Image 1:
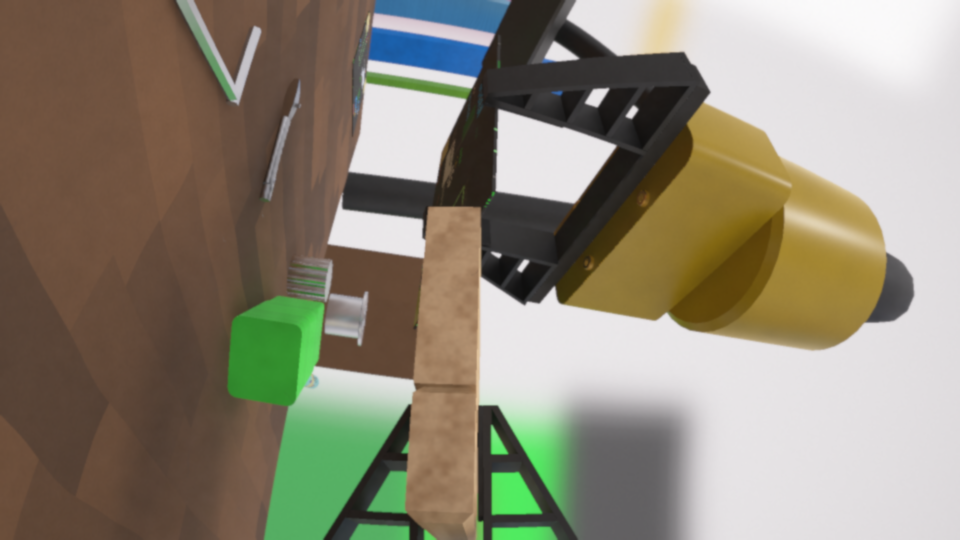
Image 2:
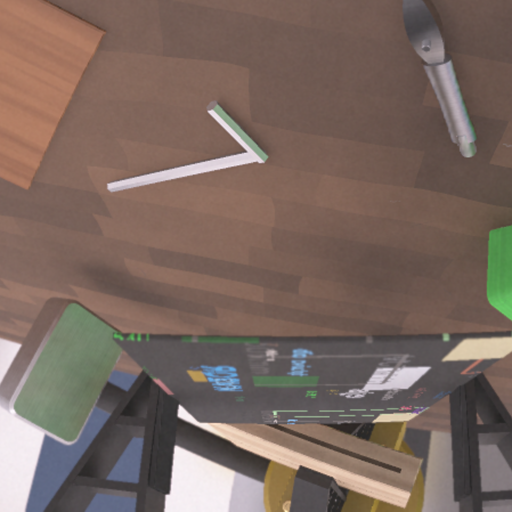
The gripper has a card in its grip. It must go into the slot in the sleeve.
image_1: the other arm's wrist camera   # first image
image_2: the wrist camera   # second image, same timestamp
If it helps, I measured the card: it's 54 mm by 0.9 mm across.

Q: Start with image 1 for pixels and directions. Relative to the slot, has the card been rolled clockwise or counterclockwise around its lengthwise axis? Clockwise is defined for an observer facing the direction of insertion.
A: counterclockwise
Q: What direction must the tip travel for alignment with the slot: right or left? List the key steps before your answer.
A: Tip at (448, 270), slot at (459, 289)
Gap along the axis ≈ 5.1 mm
Pushed straight in, it lands at (447, 288)
Its miss has a component of 12.5 px left
Scale that way ≈ 4.21 px/mm
Offset = 12.5 / 4.21 = 3.0 mm
Final answer: right
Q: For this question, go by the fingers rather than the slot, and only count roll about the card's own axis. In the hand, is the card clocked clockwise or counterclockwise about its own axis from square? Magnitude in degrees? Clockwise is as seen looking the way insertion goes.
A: counterclockwise, 2 degrees
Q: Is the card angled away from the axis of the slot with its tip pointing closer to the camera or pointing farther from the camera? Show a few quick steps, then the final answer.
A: Tip at (448, 270)
50 mm back along its center line: (462, 152)
If it were straight, that would be at (457, 128)
The difference has a component of 21.2 px farther from the camera
At about 2.34 px/mm, that's 21.2 / 2.34 = 9.1 mm
Its rear end leans asin(9.1 / 50) = 10° that way, so its tip points closer to the camera
Final answer: closer
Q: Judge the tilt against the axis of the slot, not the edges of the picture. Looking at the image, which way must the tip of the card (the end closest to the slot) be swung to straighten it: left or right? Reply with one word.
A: right
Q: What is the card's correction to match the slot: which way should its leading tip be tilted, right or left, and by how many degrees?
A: Right, 2 degrees
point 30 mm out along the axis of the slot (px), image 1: (464, 193)
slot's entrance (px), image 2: (303, 436)
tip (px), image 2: (303, 422)
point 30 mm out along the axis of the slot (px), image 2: (285, 411)
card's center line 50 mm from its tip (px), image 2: (313, 389)
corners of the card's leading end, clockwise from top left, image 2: (204, 419), (402, 417), (402, 421), (204, 422)
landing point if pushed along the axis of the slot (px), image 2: (306, 426)
